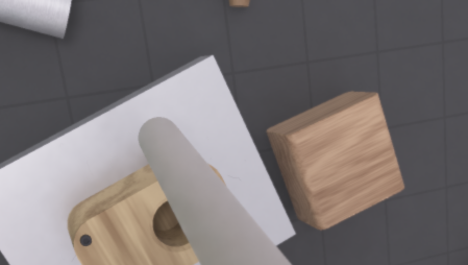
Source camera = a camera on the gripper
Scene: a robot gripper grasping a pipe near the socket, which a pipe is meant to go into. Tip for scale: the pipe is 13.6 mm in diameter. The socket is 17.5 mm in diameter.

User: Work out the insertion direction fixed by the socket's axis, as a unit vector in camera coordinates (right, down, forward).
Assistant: [-0.31, -0.25, 0.91]

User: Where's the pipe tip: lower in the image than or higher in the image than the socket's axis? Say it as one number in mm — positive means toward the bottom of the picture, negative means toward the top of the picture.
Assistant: -30

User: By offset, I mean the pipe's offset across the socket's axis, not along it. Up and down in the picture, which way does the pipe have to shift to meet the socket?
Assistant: Down

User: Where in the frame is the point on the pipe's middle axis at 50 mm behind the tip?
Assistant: (188, 182)

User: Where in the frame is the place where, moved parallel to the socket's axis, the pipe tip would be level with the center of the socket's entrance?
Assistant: (155, 136)

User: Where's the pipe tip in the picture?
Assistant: (159, 137)

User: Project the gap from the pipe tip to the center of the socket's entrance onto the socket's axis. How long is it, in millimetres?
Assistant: 6 mm

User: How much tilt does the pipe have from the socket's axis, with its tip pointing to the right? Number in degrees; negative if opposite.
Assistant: +3

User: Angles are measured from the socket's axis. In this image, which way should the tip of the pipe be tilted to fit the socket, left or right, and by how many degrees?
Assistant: Left, 3 degrees

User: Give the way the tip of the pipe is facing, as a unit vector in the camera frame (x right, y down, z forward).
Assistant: [-0.26, -0.38, 0.89]

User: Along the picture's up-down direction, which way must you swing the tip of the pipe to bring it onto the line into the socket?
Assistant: Downward

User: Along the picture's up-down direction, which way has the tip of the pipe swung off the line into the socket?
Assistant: Upward

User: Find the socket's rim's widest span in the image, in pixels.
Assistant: 50 px

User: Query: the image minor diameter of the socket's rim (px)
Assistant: 47 px

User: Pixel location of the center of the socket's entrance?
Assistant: (178, 223)
